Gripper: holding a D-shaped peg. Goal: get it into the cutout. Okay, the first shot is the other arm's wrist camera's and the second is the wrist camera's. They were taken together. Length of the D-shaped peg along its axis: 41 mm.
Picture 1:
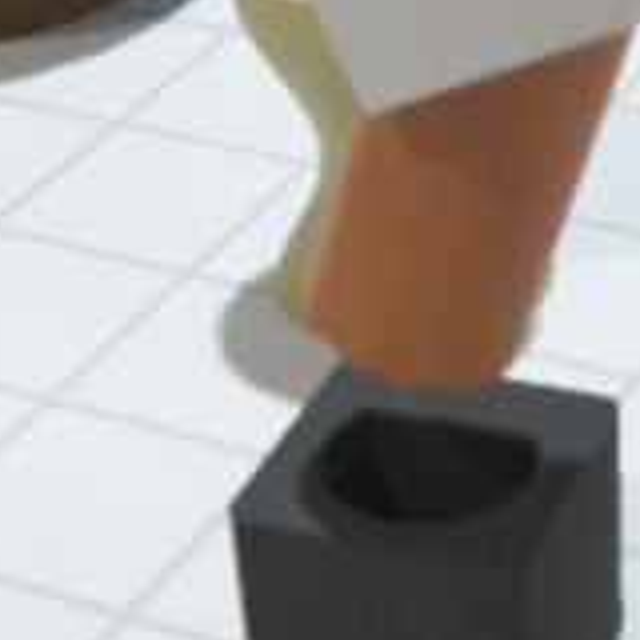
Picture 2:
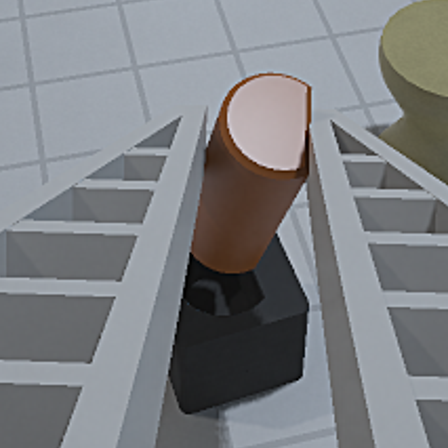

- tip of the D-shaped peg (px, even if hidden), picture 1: (408, 328)
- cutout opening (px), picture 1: (428, 455)
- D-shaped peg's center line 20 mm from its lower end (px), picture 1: (482, 105)
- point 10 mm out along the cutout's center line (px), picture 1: (420, 346)
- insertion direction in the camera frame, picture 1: [0.05, 0.81, 0.59]
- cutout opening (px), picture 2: (223, 273)
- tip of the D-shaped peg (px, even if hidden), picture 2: (228, 228)
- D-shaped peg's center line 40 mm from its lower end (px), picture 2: (278, 123)
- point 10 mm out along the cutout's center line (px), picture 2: (223, 238)
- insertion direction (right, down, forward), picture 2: [0.00, 0.75, 0.66]
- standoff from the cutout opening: 10 mm
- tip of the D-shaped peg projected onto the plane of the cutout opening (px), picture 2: (228, 264)
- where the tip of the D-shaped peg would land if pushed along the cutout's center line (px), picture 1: (417, 442)
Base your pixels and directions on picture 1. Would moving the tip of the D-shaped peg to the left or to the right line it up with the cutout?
right
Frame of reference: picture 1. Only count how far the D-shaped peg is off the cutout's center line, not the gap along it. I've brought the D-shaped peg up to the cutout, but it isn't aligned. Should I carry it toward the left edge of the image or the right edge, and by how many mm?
The right edge, 1 mm
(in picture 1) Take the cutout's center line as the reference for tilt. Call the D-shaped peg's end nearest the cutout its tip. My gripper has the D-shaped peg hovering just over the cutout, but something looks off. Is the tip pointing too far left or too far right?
Too far left.
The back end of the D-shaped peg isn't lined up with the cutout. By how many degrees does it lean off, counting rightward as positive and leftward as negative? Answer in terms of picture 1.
+19°
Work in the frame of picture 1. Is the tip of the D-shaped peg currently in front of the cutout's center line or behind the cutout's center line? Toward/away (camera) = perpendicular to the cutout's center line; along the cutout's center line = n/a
behind
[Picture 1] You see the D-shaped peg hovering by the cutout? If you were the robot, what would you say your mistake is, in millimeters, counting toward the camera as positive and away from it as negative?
-2 mm
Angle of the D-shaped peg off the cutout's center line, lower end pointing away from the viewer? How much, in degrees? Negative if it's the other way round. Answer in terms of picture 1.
+4
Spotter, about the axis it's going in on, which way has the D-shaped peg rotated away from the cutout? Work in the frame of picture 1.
Clockwise
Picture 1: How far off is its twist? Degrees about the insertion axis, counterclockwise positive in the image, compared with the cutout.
-21
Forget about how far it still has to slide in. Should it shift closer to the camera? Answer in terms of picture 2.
Yes
